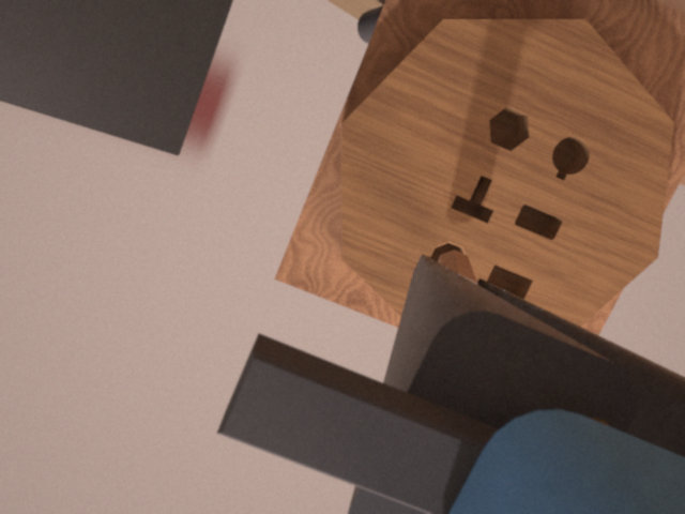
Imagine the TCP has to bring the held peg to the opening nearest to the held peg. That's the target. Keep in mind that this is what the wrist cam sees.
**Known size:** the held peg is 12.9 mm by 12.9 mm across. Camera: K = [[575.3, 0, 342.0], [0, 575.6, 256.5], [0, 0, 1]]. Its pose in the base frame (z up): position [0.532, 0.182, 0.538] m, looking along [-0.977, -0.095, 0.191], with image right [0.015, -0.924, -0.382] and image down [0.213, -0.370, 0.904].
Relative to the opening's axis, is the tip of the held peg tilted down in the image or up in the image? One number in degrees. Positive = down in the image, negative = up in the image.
5
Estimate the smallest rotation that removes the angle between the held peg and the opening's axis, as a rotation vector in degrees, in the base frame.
[0, 0, -12]
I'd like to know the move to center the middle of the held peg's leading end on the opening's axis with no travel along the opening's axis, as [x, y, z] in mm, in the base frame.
[0.0, 0.2, -0.2]
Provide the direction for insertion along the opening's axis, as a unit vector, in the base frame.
[-1.00, 0.00, 0.00]
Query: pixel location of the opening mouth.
(448, 261)
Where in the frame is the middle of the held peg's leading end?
(453, 268)
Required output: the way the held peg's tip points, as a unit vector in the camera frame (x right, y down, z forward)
[0.17, -0.13, 0.98]
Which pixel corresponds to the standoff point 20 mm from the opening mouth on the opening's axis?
(458, 273)
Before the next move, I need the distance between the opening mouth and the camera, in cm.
23.0 cm
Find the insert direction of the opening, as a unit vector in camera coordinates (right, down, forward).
[-0.02, -0.21, 0.98]
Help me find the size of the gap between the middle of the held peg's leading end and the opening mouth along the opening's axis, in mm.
10.0
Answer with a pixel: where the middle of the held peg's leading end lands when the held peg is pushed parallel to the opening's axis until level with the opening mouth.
(448, 262)
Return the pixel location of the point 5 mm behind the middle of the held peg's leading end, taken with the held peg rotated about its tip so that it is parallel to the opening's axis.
(456, 271)
